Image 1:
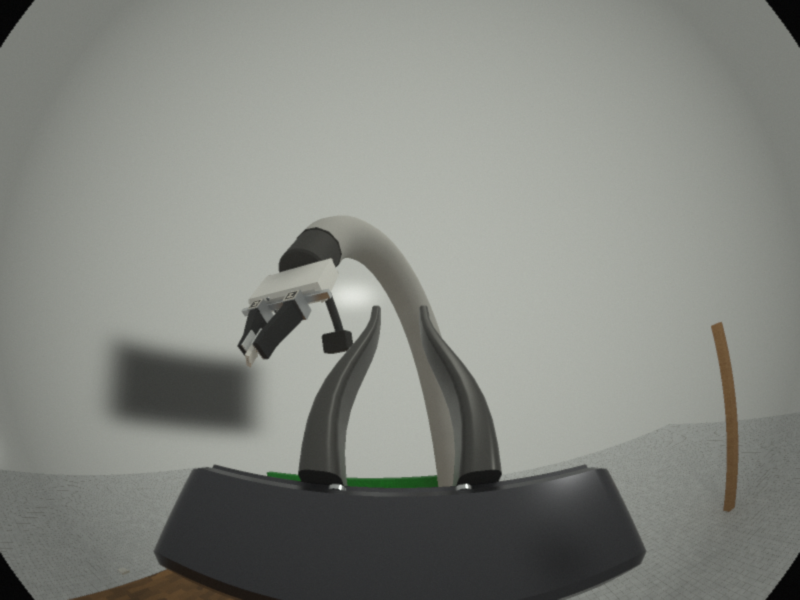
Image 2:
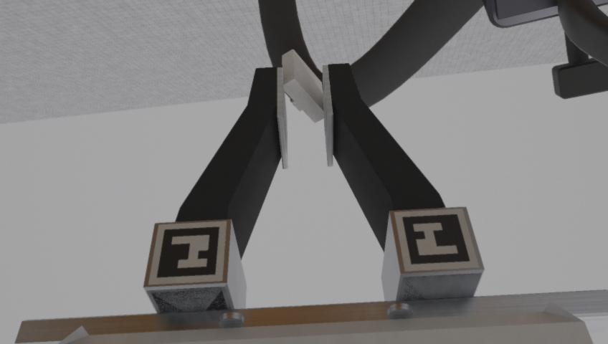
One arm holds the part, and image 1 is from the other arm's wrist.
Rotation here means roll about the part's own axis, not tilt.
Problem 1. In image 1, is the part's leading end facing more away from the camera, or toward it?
toward

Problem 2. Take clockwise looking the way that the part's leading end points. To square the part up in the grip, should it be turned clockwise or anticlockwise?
clockwise

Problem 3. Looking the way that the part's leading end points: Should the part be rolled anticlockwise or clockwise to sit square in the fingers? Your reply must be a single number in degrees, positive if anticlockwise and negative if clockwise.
-32

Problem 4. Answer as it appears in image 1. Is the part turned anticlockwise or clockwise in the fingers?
clockwise
